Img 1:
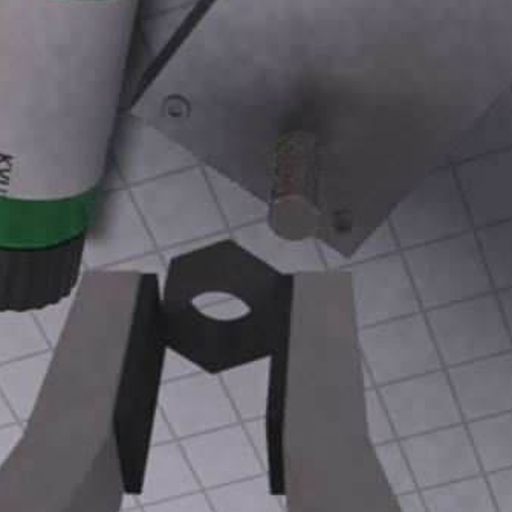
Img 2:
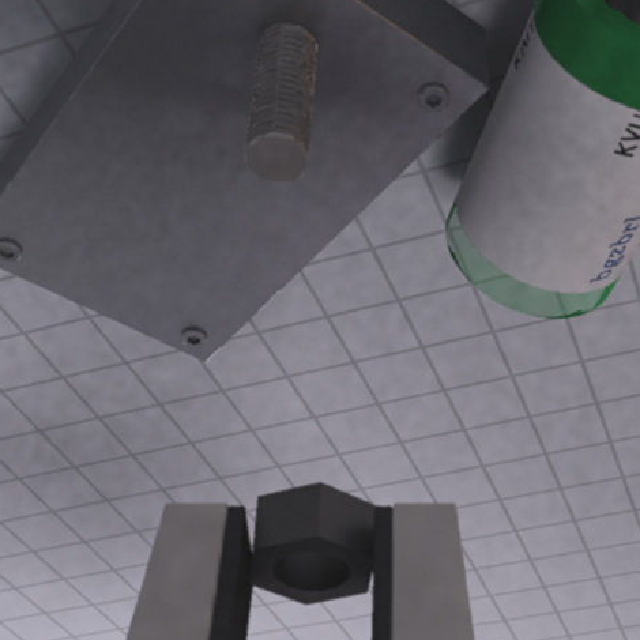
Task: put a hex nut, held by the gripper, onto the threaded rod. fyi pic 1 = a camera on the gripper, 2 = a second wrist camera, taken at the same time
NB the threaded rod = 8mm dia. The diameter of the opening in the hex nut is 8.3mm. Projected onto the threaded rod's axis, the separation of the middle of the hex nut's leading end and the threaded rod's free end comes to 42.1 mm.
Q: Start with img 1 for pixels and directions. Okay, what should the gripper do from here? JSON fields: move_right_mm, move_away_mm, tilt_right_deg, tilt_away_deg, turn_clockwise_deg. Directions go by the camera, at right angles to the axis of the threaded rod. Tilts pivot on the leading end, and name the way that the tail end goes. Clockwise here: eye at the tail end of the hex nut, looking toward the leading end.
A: {"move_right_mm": 7.9, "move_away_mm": 13.4, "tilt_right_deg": 0, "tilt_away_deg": 0, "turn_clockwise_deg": 0}
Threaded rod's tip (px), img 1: (293, 220)
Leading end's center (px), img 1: (223, 290)
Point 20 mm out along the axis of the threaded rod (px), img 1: (286, 292)
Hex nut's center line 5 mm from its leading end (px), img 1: (219, 314)
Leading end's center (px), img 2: (314, 517)
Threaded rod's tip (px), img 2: (276, 159)
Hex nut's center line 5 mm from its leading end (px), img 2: (312, 557)
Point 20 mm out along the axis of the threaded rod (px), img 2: (264, 279)
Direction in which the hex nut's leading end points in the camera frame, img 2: [0.00, -0.78, 0.62]
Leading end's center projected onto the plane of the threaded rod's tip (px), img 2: (330, 244)
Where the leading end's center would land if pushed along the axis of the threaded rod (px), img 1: (249, 132)
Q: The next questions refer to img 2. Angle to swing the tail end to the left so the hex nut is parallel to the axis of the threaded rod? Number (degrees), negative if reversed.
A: 0
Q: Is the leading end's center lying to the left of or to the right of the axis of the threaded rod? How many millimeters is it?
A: Right, 8 mm
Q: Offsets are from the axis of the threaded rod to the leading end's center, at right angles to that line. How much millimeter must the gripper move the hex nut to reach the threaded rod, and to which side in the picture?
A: 8 mm to the left
